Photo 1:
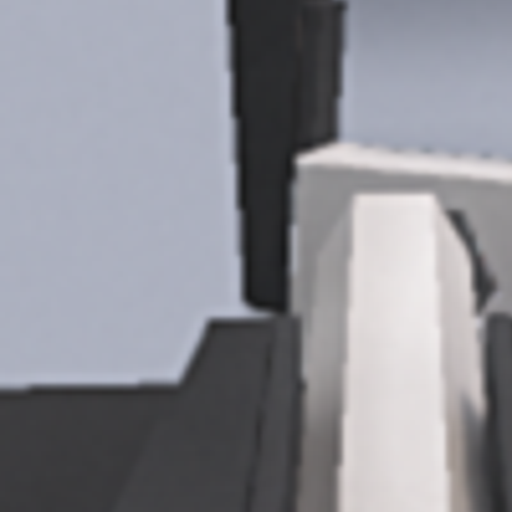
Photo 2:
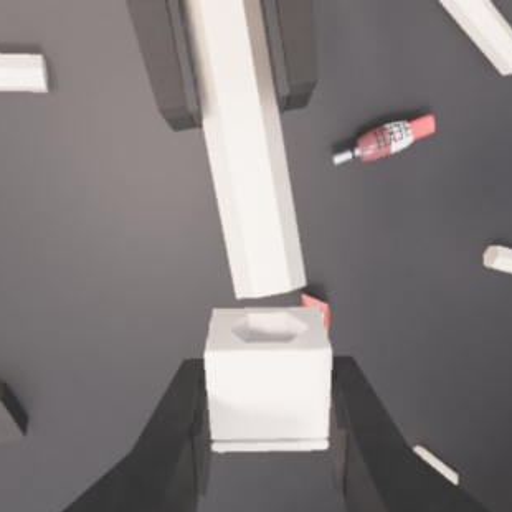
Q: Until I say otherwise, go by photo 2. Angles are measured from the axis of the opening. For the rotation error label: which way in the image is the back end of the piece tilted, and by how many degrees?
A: Left, 9°
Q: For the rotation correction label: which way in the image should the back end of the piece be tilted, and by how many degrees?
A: Right, 9°
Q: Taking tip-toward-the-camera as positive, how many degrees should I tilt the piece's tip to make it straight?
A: -15 degrees
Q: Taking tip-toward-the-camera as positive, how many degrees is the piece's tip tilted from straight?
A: 15 degrees
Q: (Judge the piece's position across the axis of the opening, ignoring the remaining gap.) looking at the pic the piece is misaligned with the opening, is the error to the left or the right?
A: to the right
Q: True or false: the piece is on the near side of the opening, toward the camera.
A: True
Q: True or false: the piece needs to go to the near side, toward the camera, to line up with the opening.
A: False
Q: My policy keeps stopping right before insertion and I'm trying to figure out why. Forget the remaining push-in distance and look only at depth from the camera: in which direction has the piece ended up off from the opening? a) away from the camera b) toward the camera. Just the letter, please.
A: b
